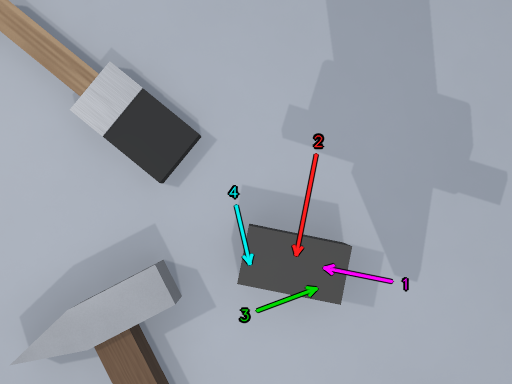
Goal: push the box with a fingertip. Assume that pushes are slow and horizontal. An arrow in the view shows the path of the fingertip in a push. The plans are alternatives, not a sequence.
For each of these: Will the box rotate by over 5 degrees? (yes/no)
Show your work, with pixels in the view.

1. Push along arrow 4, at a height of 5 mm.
Center of mass: (292, 262)
Path: (236, 206) to (249, 263)
Looking along the push, its line passes 26 mm right of the center of mass.
Pushing on the right turns it counterclockwise.
Answer: yes

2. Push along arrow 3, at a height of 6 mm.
Center of mass: (292, 262)
Path: (257, 310) to (315, 288)
Looking along the push, its line passes 22 mm right of the center of mass.
Pushing on the right turns it counterclockwise.
Answer: yes
